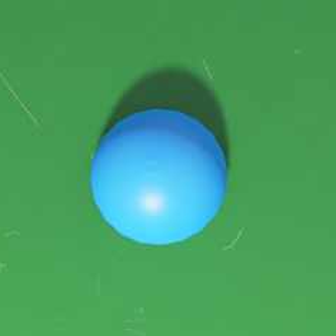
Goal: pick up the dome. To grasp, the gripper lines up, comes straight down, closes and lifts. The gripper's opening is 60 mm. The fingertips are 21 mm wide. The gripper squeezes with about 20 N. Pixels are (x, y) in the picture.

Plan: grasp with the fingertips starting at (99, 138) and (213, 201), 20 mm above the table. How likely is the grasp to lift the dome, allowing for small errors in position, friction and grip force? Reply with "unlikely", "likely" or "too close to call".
unlikely
